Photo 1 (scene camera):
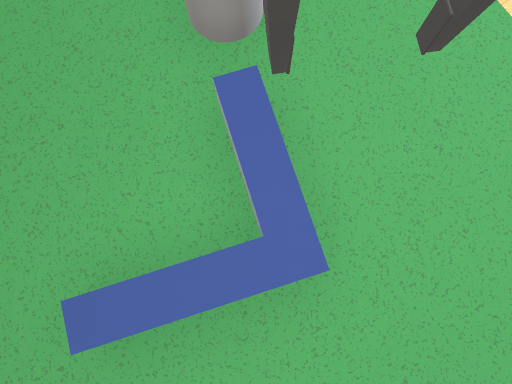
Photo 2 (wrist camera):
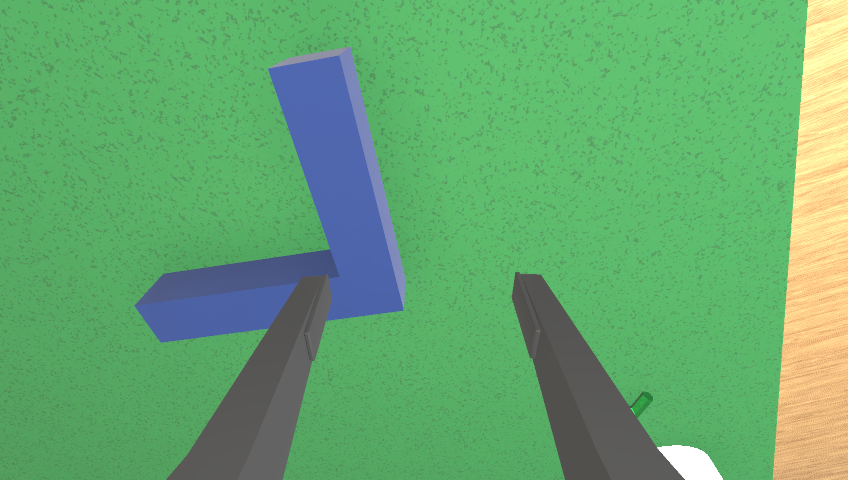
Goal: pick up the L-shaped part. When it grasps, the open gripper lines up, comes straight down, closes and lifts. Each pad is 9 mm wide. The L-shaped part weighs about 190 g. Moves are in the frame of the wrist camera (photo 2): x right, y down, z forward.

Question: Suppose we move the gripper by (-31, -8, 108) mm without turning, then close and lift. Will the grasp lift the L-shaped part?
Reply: Yes

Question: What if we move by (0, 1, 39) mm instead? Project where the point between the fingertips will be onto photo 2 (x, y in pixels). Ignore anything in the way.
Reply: (422, 276)

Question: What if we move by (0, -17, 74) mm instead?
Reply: (423, 231)

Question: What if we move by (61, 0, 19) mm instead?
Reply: (605, 279)

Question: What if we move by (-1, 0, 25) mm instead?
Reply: (420, 277)

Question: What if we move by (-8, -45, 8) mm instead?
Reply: (396, 134)

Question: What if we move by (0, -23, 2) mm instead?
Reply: (421, 206)

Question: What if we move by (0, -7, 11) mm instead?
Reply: (422, 258)
